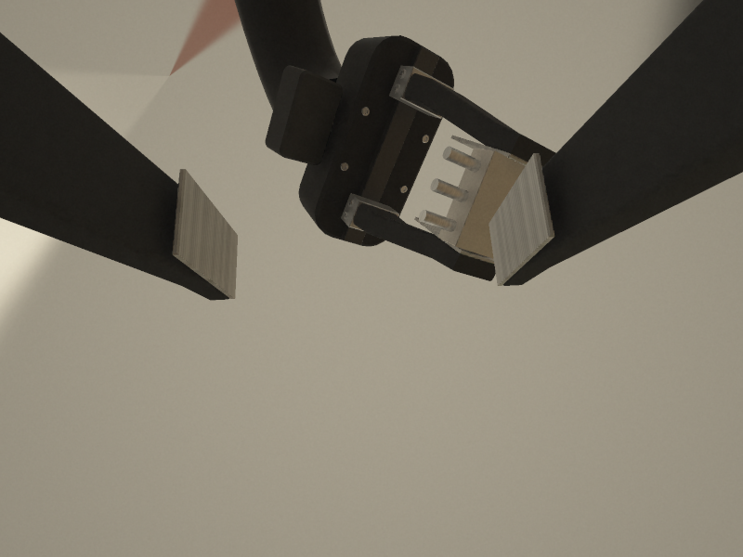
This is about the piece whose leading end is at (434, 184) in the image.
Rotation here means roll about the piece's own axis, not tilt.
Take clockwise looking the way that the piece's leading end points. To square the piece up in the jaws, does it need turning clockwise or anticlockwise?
anticlockwise
